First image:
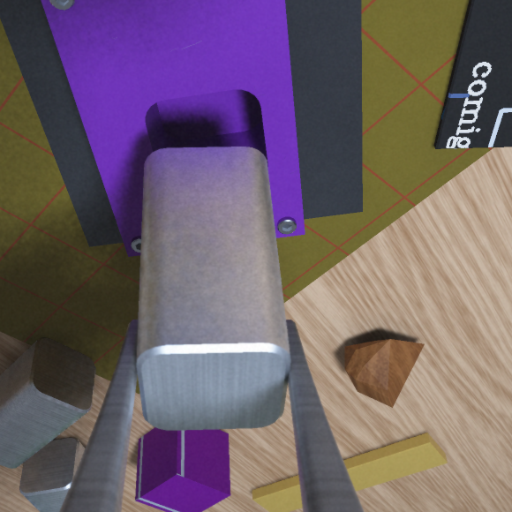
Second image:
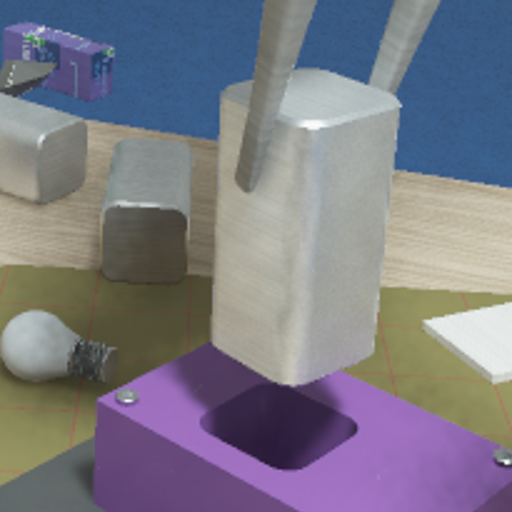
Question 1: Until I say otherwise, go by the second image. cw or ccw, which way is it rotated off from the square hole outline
cw
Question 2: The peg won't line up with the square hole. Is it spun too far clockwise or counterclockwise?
It's spun 9.0° too far clockwise.
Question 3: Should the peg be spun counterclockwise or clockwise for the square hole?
Counterclockwise
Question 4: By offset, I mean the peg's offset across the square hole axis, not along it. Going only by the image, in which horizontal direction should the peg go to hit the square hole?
Leftward
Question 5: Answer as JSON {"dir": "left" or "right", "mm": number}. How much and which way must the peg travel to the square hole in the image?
{"dir": "left", "mm": 1}
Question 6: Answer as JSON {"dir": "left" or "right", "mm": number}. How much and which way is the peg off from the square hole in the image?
{"dir": "right", "mm": 1}
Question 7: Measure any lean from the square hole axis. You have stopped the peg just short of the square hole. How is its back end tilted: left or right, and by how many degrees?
Left, 1.9°
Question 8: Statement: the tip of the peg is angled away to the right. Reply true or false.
true
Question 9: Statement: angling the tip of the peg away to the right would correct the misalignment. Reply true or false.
false
